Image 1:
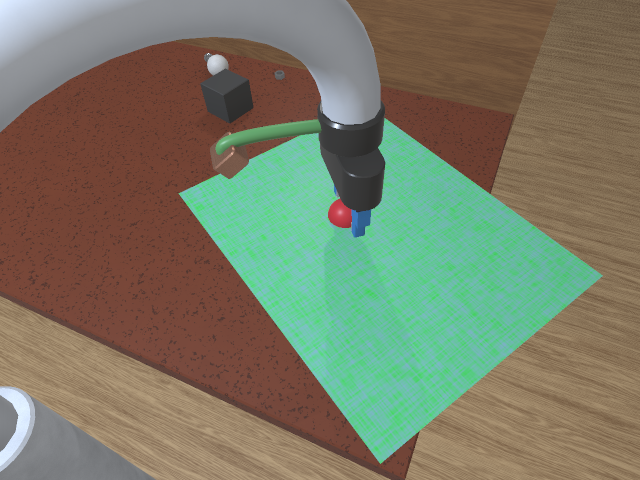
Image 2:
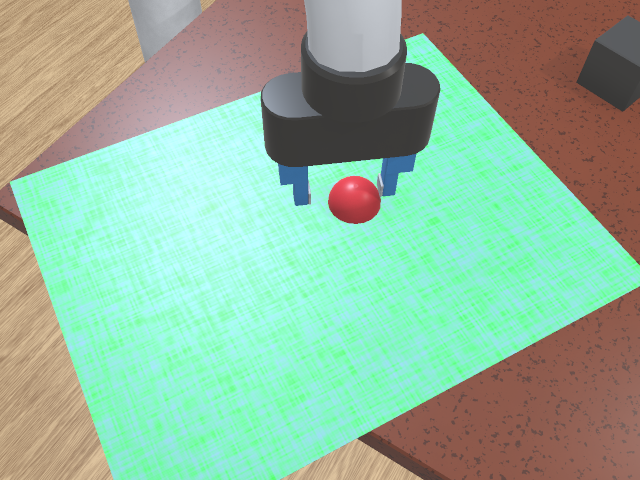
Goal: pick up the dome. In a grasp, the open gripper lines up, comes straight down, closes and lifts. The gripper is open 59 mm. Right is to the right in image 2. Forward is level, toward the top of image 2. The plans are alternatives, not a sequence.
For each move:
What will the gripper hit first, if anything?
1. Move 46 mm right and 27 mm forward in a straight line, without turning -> The dome
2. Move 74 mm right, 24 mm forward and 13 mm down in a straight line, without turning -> The dome
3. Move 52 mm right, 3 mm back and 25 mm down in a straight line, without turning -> The dome
